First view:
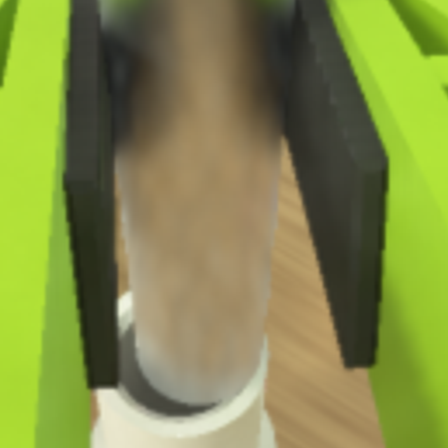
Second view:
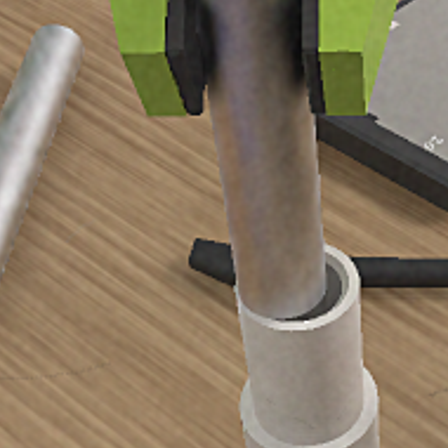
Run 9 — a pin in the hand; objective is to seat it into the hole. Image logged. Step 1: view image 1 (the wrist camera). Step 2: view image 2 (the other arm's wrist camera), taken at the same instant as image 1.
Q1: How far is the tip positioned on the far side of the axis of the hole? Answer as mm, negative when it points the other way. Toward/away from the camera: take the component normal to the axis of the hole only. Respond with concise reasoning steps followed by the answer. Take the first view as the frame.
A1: The first view: tip at [199, 346], hole at [179, 354]
The second view: tip at [282, 286], hole at [297, 283]
Let g be the gap along the axis, d the offset away from the first view's camera, and s the offset to the right in the first view
s ≈ 1.8 mm
In the first view it looks 0.6 mm out along the axis: 0.42 g + 0.91 d - 0.02 s = 0.6
In the second view it looks -0.1 mm out along the axis: 0.69 g - 0.72 d + 0.13 s = -0.1
Solving: g = 0.2 mm, d = 0.6 mm
So: 0.6
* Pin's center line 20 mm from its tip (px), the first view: [199, 235]
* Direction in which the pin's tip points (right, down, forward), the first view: [0.05, 0.65, 0.76]
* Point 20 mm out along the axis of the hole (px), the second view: [285, 166]
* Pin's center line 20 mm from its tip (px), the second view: [269, 168]
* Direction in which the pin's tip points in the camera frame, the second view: [-0.01, 0.70, 0.72]
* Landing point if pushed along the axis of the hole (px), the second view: [282, 286]
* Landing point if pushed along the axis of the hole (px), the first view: [199, 347]
